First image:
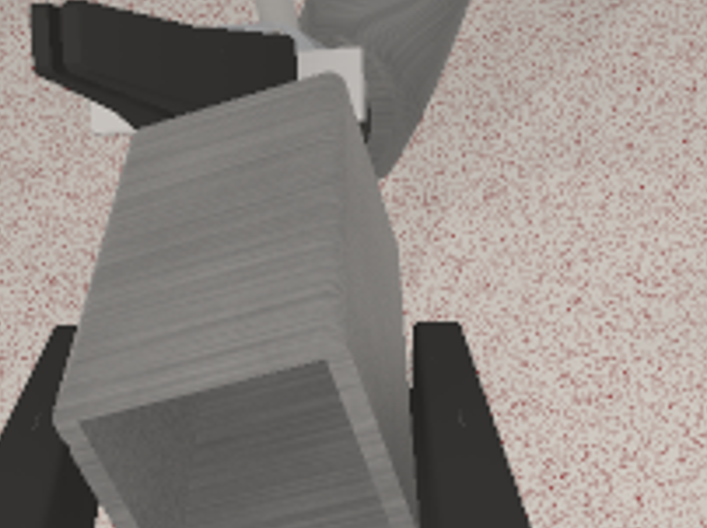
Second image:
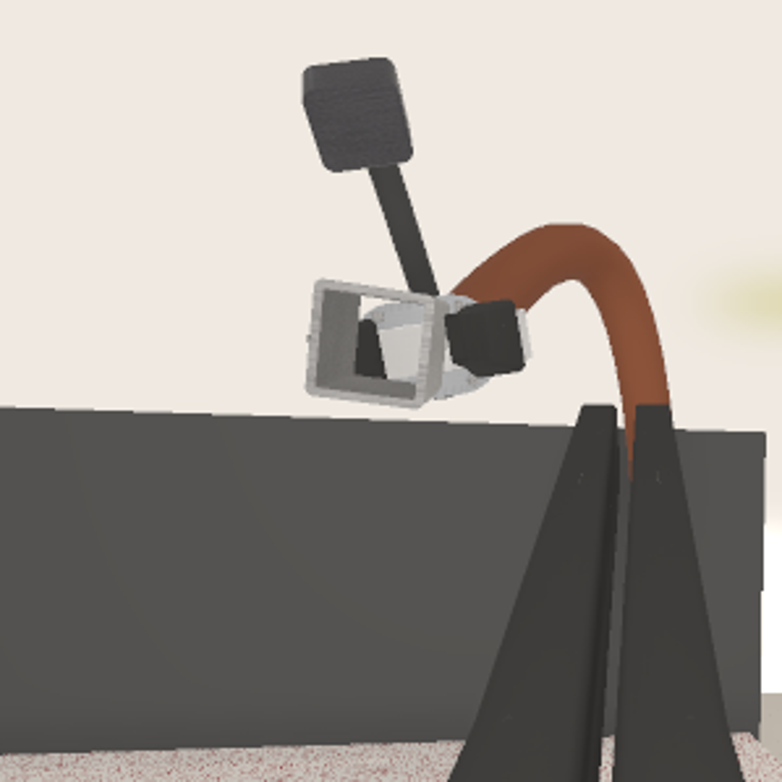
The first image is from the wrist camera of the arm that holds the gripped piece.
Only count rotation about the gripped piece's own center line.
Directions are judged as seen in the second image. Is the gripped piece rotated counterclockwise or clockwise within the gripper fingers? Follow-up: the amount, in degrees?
17 deg clockwise
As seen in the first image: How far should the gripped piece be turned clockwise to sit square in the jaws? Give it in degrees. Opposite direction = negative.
17
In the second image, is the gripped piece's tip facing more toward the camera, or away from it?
toward
